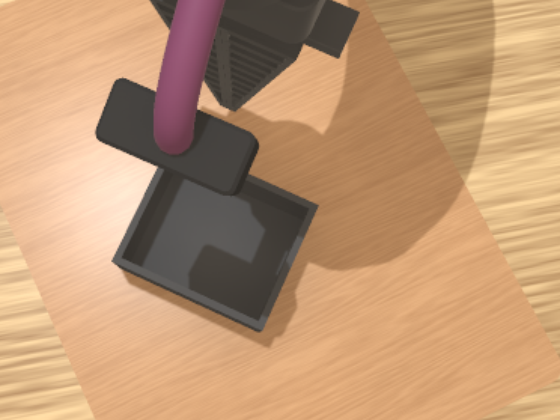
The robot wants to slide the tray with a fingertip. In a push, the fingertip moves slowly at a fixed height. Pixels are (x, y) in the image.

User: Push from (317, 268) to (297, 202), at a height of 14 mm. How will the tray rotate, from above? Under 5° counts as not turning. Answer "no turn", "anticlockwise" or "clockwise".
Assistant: anticlockwise

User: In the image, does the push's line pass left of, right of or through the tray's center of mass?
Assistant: Right of it

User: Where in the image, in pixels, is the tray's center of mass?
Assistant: (216, 239)

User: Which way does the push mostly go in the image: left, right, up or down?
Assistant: up
